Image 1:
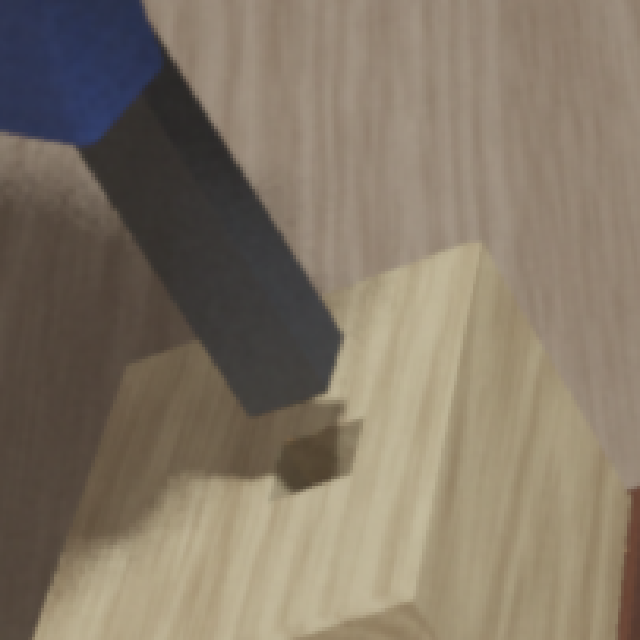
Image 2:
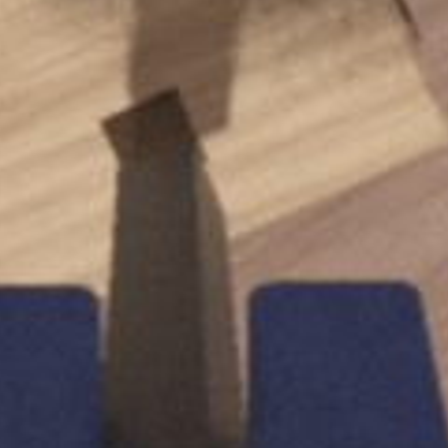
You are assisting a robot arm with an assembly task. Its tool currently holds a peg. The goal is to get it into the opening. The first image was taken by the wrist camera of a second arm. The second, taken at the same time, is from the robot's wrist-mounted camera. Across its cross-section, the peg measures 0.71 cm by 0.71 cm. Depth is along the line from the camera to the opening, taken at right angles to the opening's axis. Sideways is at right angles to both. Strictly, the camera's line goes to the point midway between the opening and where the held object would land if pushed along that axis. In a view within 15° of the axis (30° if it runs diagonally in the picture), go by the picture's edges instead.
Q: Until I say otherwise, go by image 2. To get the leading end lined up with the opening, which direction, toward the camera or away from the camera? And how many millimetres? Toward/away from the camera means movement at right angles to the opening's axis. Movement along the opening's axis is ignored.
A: toward, 1.7 mm
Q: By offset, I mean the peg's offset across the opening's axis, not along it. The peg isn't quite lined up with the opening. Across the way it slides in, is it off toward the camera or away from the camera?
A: away
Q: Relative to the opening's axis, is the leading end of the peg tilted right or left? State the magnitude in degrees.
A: 0 degrees
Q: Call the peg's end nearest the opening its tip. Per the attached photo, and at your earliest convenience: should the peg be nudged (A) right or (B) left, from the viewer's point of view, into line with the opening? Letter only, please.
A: B
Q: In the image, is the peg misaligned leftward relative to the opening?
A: No
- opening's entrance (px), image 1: (315,458)
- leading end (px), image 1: (299,380)
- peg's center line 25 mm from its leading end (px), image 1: (141,130)
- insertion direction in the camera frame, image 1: [0.43, 0.80, 0.42]
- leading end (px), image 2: (170,190)
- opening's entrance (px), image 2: (153,140)
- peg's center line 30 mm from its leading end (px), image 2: (174,370)
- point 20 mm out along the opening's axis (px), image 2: (152,237)
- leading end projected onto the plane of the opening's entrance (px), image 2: (170,159)
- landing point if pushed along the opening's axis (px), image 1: (340,445)
